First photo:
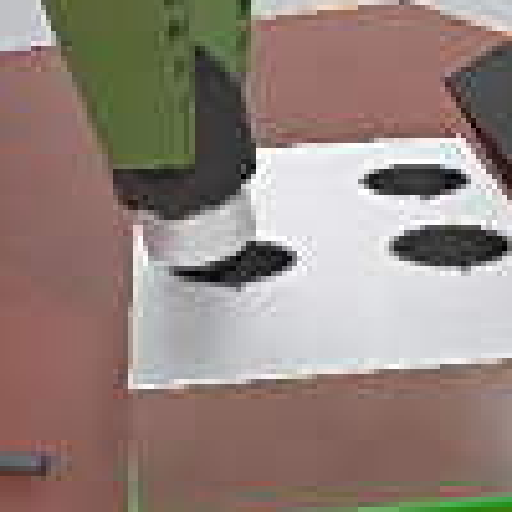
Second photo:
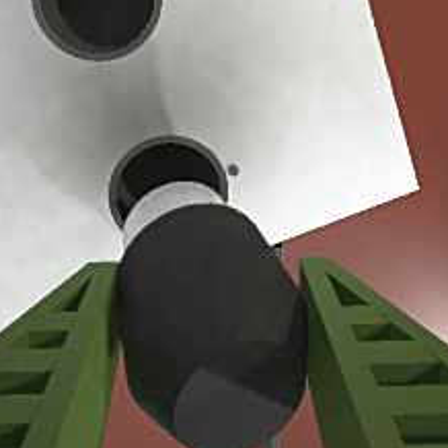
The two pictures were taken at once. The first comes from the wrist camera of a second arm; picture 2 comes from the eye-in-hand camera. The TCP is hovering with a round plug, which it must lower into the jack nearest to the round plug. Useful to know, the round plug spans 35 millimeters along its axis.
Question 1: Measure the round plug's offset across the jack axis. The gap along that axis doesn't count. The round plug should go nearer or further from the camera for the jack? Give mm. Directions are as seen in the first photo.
Nearer, 0.6 mm.
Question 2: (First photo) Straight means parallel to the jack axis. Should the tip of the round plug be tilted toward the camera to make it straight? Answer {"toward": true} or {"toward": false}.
{"toward": true}
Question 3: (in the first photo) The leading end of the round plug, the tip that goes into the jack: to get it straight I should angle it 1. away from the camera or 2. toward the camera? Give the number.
2
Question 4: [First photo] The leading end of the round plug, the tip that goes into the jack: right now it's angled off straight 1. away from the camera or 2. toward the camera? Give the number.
1
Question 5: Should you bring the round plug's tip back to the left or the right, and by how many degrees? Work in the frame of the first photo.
The left, 9.3°
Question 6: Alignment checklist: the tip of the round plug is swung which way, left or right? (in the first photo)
right
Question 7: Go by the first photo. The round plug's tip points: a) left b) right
b
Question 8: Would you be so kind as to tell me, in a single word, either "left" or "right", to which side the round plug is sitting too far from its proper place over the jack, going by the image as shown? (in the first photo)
left
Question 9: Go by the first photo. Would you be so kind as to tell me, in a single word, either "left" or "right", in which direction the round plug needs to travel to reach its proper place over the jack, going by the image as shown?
right
